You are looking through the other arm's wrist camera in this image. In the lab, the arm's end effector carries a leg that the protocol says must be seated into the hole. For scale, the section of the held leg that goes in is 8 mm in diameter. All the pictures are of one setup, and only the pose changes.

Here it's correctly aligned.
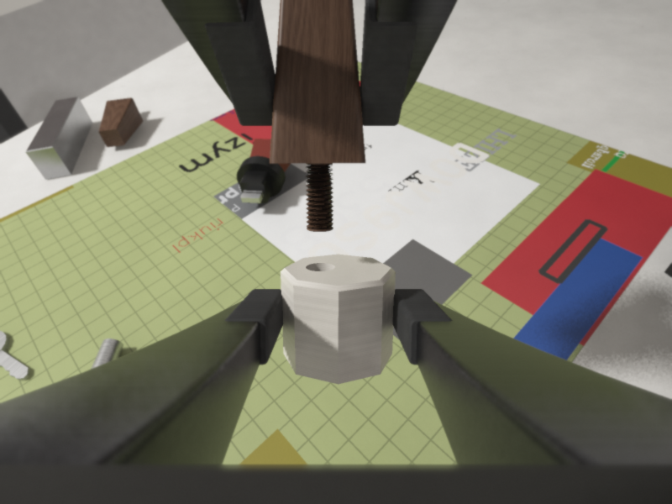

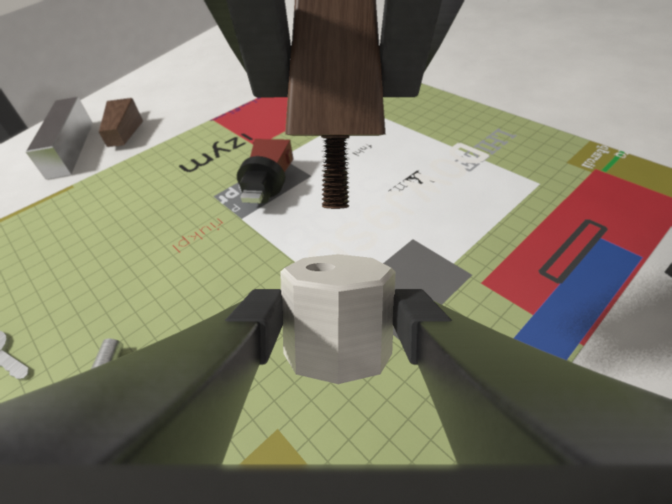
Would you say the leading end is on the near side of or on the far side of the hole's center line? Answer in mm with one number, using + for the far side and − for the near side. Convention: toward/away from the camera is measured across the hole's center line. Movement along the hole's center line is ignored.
-3

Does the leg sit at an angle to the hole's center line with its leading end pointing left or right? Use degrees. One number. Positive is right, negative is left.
0

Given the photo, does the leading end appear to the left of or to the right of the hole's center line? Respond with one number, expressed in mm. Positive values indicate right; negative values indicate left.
4

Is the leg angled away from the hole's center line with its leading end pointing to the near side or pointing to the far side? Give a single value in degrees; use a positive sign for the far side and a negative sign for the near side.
0

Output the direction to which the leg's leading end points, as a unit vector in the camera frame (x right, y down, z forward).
[0.00, 0.97, 0.25]

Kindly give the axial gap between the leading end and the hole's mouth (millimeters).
18

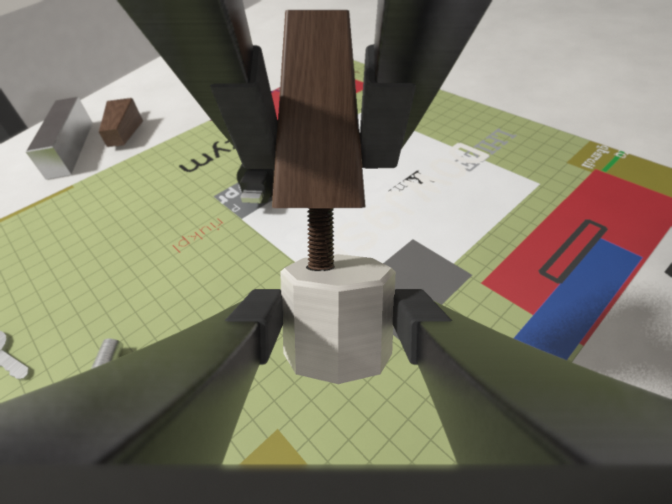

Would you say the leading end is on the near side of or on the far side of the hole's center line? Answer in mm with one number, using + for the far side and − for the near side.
0

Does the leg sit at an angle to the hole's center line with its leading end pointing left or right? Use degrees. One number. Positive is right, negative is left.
0

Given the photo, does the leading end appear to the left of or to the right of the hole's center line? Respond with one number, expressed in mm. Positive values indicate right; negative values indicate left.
0

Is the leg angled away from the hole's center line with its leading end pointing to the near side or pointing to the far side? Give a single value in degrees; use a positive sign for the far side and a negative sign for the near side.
0

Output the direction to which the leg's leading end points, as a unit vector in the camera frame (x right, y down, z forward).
[0.00, 0.97, 0.25]

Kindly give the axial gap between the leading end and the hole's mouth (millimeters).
0

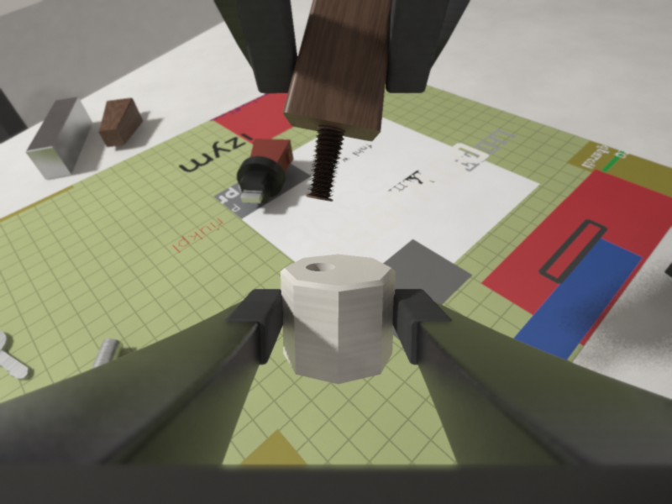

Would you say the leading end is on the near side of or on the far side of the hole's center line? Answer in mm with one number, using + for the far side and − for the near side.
-3

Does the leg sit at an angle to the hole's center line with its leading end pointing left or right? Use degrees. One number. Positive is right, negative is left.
-11

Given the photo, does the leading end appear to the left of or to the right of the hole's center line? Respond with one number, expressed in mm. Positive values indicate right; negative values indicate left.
0

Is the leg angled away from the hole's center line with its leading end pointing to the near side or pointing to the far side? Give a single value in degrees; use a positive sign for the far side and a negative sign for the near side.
-5

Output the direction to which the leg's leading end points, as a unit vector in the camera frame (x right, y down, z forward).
[-0.18, 0.97, 0.15]

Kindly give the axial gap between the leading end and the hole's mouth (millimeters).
20

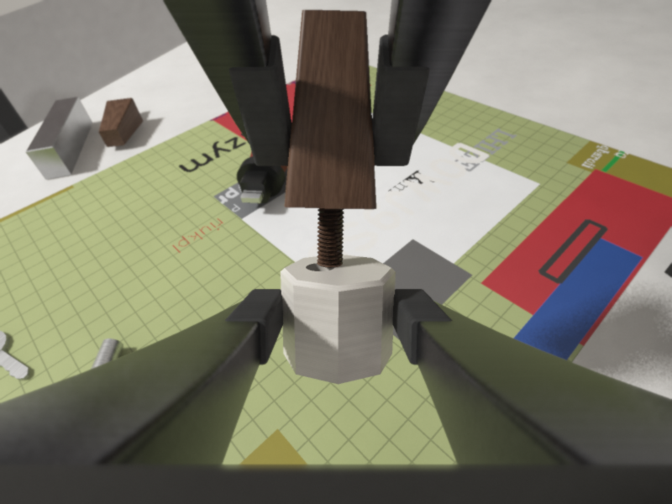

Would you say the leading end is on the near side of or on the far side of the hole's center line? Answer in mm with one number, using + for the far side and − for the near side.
2

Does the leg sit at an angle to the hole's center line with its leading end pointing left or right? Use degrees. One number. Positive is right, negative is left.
-1

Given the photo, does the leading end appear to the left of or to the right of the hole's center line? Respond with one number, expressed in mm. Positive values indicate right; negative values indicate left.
3

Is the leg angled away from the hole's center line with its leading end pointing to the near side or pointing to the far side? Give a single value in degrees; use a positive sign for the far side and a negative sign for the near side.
2

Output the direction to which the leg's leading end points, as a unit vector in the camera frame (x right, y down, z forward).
[-0.02, 0.96, 0.29]

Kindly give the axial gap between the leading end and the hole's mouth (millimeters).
0

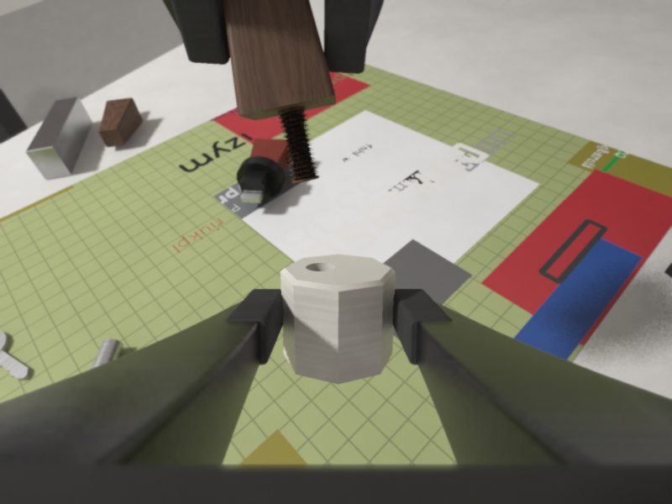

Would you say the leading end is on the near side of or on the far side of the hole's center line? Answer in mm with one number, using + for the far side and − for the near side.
0

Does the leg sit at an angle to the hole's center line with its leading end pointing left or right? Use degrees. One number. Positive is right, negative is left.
11

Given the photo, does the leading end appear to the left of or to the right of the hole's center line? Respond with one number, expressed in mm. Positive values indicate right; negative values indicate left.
-4

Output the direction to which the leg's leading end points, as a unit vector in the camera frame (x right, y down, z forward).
[0.19, 0.95, 0.25]

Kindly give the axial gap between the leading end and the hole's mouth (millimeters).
25

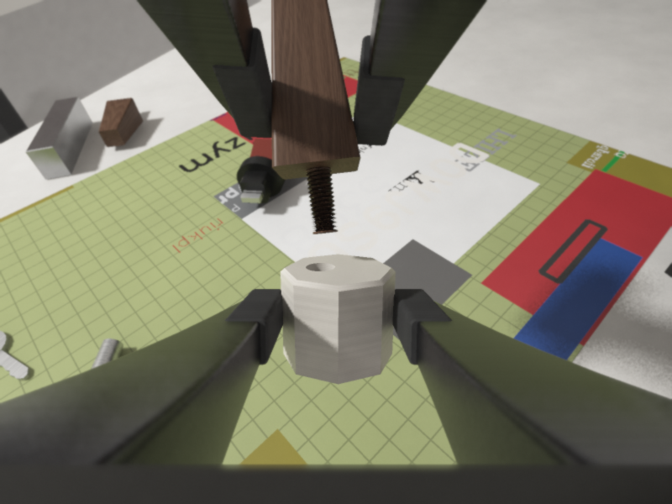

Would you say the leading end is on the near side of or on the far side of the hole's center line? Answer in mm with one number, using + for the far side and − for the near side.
4

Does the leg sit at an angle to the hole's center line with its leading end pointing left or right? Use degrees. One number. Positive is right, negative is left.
6

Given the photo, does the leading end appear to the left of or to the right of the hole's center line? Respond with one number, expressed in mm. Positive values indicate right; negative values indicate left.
2

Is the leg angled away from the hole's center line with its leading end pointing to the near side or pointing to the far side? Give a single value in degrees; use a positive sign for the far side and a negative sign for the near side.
-13

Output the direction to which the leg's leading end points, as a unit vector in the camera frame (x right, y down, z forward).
[0.11, 0.99, 0.03]

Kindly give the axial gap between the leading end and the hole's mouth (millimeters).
9

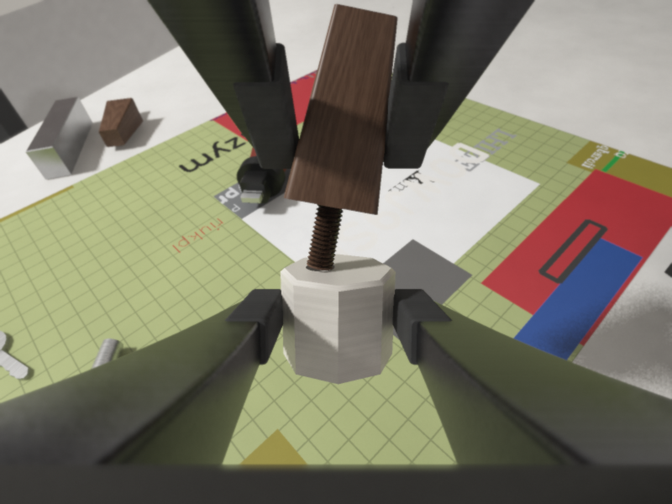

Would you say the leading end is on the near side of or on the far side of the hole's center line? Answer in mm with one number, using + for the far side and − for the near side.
-2

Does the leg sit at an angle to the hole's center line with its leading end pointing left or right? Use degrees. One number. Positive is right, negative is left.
-10

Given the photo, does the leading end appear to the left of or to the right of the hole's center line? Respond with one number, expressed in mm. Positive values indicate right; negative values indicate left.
0

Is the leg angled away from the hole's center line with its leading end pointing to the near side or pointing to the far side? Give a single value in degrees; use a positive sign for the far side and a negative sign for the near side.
-1

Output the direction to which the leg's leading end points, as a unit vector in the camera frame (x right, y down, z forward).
[-0.18, 0.96, 0.23]

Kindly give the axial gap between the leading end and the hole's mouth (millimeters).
1
